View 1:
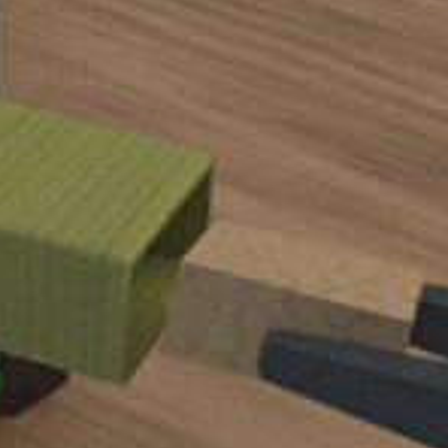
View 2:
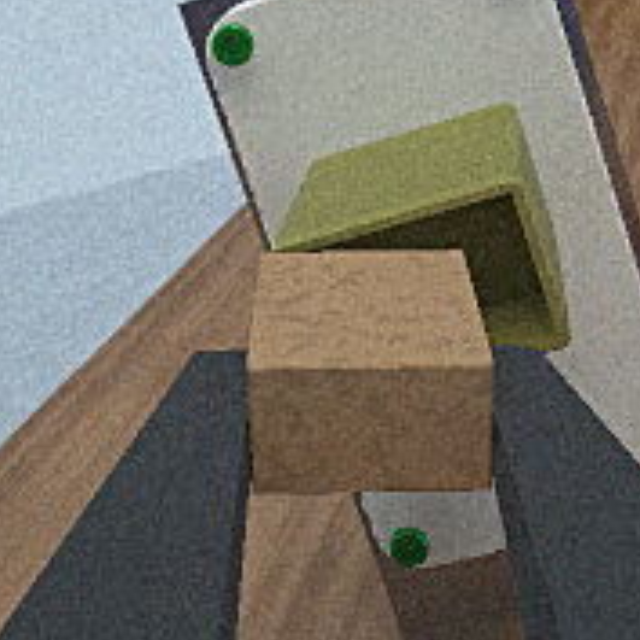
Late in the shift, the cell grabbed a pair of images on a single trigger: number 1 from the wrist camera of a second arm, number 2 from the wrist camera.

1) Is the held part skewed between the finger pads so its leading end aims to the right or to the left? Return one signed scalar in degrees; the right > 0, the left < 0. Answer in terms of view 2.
0
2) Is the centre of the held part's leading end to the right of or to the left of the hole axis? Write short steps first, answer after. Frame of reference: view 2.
Leading end at (361, 304), hole at (418, 298)
Gap along the axis ≈ 5.5 mm
Pushed straight in, it lands at (365, 290)
Its miss has a component of 53.9 px to the left
Scale that way ≈ 7.6 px/mm
Offset = 53.9 / 7.6 = 7.1 mm
Answer: left
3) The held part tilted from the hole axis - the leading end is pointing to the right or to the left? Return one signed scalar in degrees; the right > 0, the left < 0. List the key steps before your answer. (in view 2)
Leading end at (361, 304)
30 mm back along its center line: (369, 410)
If it were straight, that would be at (338, 402)
The difference has a component of 32.0 px to the right
At about 9.29 px/mm, that's 32.0 / 9.29 = 3.4 mm
Its back end leans asin(3.4 / 30) = 7° that way, so its leading end points to the left
Answer: -7
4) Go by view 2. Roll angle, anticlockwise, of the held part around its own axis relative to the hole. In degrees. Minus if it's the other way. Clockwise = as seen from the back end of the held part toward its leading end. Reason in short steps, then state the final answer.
Across its leading end, its midline runs from (262, 306) to (461, 303)
Matched to the hole, that would run from (267, 334) to (456, 274)
So it's rolled about 18° clockwise
Answer: -18
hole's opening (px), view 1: (171, 267)
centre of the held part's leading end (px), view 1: (190, 282)
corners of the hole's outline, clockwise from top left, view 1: (212, 165), (203, 268), (127, 376), (133, 266)
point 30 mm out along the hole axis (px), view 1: (351, 317)
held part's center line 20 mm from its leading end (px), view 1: (315, 315)
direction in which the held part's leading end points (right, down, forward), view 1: [-0.97, -0.25, 0.06]
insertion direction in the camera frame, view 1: [-0.95, -0.25, 0.17]
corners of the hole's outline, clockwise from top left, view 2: (280, 258), (511, 191), (558, 338), (330, 400)
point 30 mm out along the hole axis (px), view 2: (406, 392)
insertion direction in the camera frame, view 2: [0.11, -0.21, 0.97]
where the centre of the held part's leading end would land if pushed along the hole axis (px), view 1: (156, 272)
